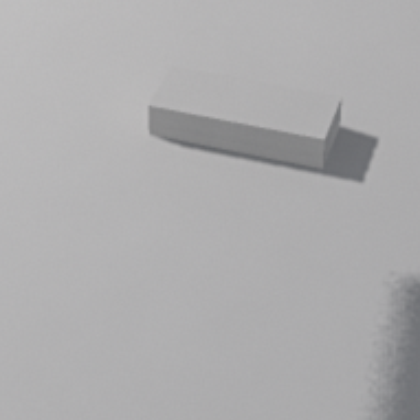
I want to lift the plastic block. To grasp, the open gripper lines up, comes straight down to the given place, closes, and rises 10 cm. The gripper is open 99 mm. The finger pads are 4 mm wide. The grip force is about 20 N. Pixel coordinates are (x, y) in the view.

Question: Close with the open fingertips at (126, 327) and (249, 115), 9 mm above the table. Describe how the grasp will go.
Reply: A finger hits the plastic block on the way in.
